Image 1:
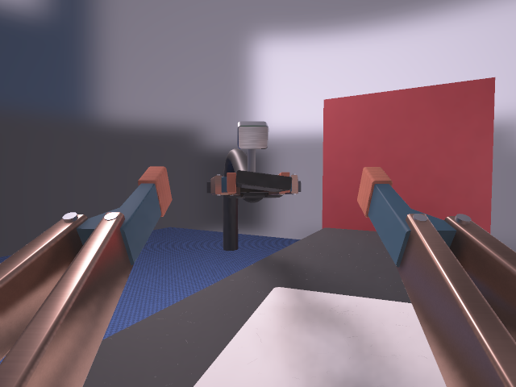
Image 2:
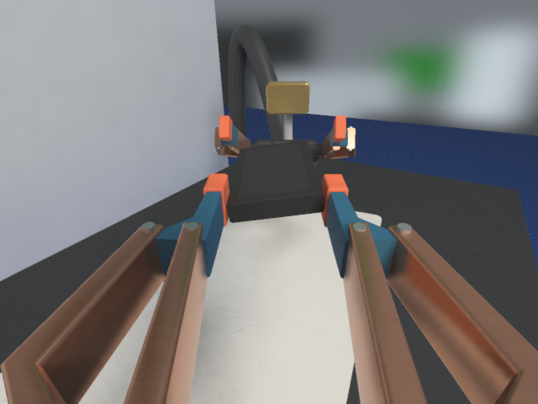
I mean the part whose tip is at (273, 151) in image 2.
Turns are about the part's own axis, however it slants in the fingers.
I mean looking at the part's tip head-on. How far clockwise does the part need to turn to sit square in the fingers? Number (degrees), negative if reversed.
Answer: -8

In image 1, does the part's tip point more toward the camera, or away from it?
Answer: toward
